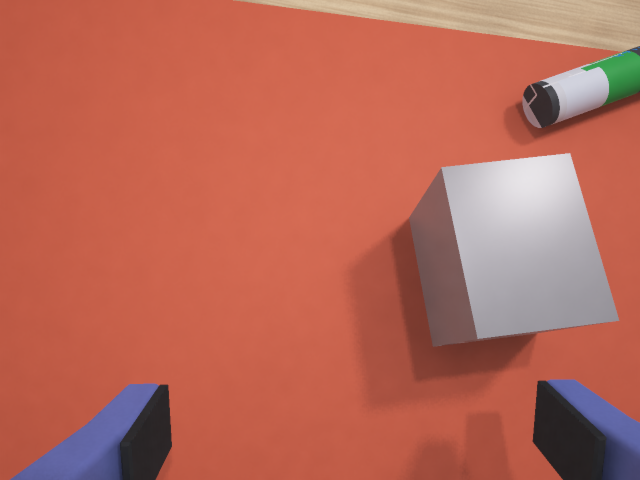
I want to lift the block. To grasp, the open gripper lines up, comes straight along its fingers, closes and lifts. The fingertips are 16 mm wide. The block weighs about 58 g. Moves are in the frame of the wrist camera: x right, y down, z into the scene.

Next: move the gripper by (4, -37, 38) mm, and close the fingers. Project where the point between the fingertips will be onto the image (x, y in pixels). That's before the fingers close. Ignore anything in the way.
(356, 252)

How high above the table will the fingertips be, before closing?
9 mm

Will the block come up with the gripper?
No.

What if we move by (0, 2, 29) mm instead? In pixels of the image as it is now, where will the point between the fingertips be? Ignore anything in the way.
(346, 382)

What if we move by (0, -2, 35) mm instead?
(345, 365)

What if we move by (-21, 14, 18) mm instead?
(272, 437)

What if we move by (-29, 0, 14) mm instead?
(244, 392)
